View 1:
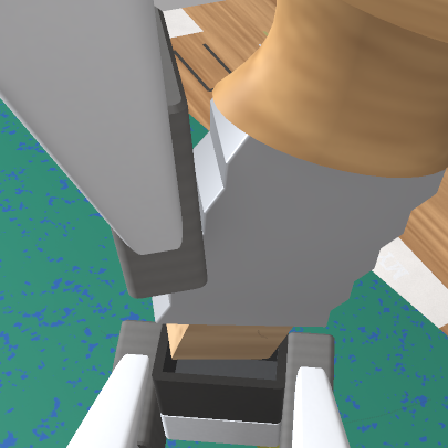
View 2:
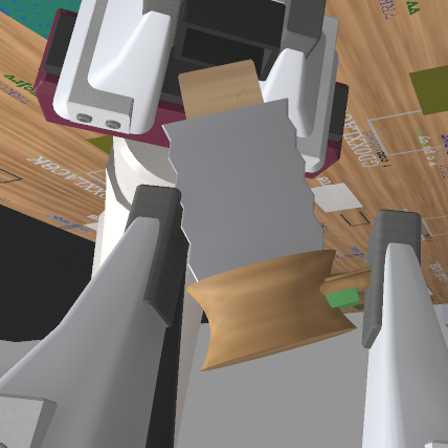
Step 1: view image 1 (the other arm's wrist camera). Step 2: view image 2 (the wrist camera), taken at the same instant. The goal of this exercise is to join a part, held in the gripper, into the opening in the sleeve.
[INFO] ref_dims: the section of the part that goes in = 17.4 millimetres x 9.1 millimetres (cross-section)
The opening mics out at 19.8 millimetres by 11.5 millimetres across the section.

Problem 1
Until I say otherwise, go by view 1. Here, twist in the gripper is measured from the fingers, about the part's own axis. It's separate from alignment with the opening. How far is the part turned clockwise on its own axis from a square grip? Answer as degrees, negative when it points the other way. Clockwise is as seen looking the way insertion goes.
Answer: 1
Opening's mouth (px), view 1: [222, 348]
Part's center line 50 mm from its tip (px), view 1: [355, 104]
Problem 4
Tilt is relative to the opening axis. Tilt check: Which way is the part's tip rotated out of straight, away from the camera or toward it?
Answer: The tip is rotated 2° away from the camera.
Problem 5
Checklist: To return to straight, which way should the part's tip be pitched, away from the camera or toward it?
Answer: The tip should be pitched 2° toward the camera.
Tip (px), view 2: [217, 76]
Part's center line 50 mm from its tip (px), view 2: [265, 282]
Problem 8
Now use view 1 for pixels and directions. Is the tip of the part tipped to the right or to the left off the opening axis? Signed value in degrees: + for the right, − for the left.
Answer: -20
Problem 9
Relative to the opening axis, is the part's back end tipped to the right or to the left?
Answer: Right
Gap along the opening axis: 5.7 mm
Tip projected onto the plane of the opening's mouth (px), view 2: [221, 56]
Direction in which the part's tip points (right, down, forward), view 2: [-0.26, -0.90, 0.34]
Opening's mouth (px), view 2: [225, 53]
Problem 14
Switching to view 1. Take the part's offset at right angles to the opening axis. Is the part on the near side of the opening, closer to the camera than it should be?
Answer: Yes
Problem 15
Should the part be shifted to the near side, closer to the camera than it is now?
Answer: No
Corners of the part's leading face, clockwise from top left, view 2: [179, 73], [250, 59], [253, 78], [185, 92]
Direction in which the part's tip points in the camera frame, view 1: [-0.38, 0.56, 0.74]
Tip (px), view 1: [216, 337]
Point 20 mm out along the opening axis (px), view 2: [212, 126]
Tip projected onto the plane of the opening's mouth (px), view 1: [217, 355]
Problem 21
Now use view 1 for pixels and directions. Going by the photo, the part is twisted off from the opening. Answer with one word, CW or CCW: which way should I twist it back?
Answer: CW
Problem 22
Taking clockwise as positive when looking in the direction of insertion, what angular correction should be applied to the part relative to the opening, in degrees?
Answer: 17°
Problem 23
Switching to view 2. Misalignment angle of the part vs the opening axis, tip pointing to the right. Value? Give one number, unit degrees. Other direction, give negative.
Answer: -20
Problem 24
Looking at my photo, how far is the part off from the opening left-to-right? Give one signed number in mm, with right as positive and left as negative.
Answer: -0.9 mm
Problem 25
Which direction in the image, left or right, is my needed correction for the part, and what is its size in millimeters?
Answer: Right, 0.9 mm
